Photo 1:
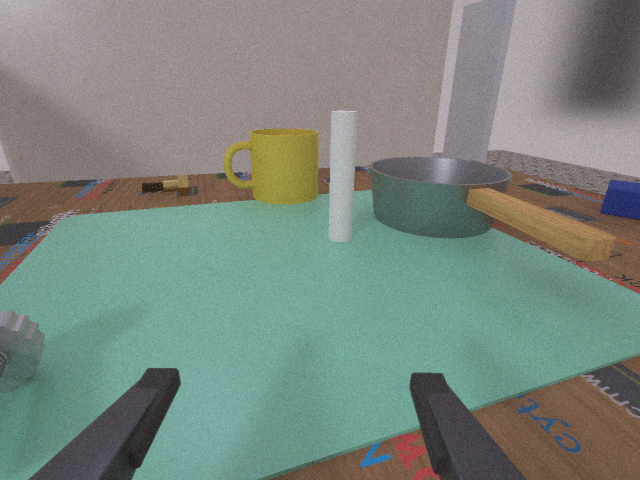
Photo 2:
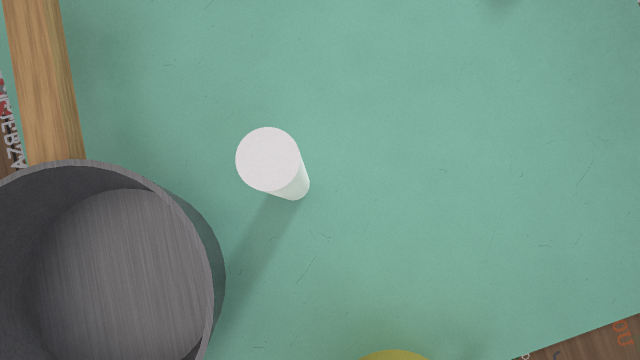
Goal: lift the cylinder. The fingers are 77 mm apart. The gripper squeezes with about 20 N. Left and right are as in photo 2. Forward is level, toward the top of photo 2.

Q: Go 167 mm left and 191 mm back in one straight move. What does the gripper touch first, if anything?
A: The pan
